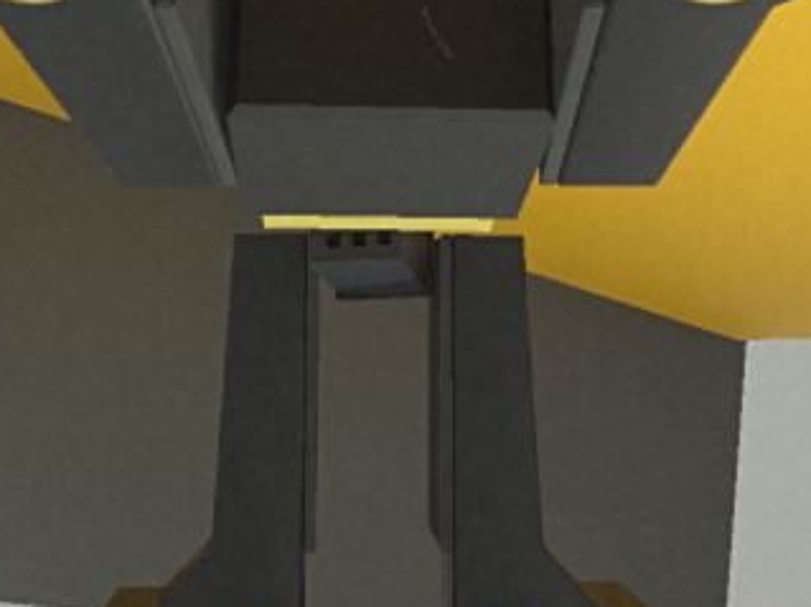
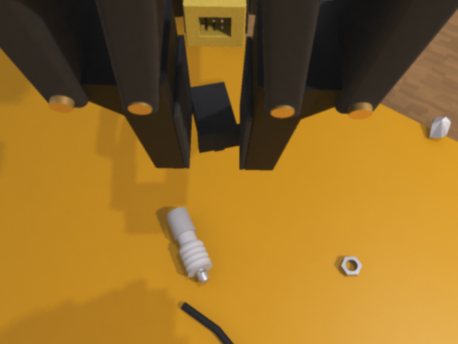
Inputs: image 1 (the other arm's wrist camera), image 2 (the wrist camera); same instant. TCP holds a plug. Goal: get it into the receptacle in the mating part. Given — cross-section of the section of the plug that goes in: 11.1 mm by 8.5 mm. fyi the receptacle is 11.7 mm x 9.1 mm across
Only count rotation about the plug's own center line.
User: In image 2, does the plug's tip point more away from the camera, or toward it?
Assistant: Away

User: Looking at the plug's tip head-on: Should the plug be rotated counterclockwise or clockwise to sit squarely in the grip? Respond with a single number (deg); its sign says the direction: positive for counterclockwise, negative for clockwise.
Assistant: 0

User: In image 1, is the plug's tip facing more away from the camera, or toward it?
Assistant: Toward
